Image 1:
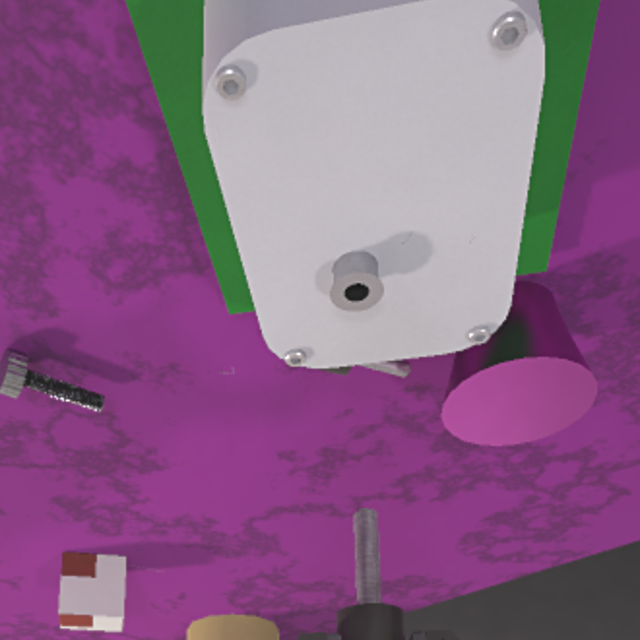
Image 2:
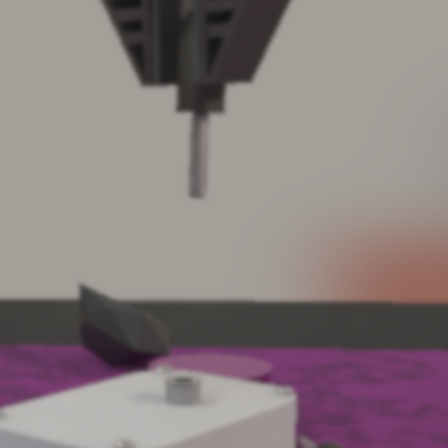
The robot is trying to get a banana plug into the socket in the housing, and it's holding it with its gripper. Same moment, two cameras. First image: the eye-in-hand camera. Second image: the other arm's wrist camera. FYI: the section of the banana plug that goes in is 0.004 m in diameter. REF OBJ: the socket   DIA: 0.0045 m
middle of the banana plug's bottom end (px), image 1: (365, 511)
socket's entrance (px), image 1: (356, 292)
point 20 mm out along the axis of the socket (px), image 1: (361, 389)
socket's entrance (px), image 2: (183, 380)
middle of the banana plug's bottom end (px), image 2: (197, 197)
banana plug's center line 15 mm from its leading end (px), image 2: (199, 127)
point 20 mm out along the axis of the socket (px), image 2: (184, 293)
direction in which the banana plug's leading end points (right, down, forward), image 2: [-0.02, 0.95, 0.30]
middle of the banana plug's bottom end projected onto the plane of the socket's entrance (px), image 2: (194, 377)
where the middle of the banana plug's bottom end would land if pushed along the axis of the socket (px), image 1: (355, 307)

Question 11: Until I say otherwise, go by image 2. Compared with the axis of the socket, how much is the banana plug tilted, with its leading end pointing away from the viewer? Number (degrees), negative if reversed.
-1

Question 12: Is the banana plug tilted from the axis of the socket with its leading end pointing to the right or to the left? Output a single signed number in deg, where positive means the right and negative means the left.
-1

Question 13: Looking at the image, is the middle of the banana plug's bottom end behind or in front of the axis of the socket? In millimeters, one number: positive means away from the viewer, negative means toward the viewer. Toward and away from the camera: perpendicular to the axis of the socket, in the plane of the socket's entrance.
3

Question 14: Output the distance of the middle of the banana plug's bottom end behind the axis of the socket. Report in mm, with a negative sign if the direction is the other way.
3
